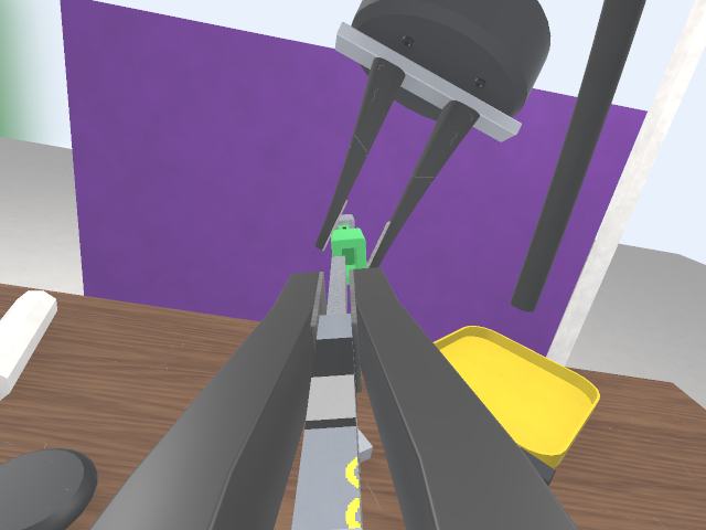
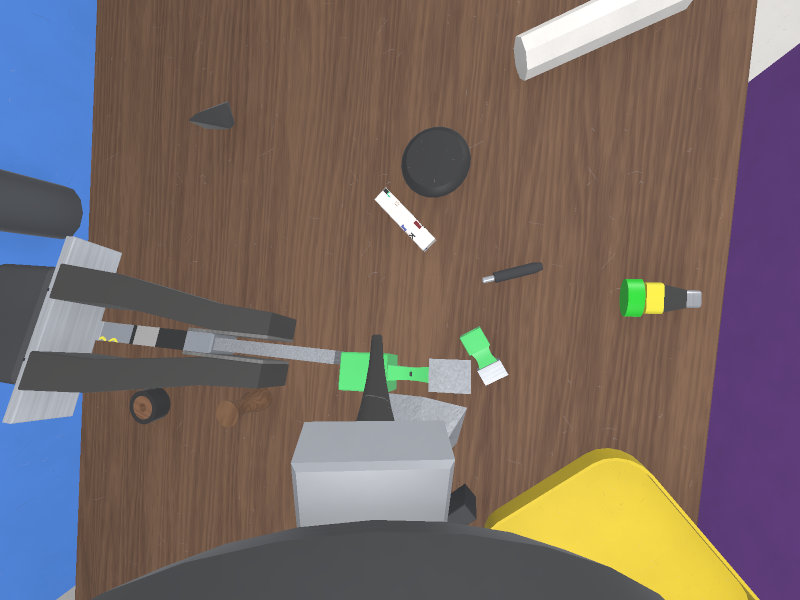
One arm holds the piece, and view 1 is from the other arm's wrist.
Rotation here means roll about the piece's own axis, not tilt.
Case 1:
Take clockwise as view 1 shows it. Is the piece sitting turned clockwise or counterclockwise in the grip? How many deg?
Counterclockwise, 30.1 deg
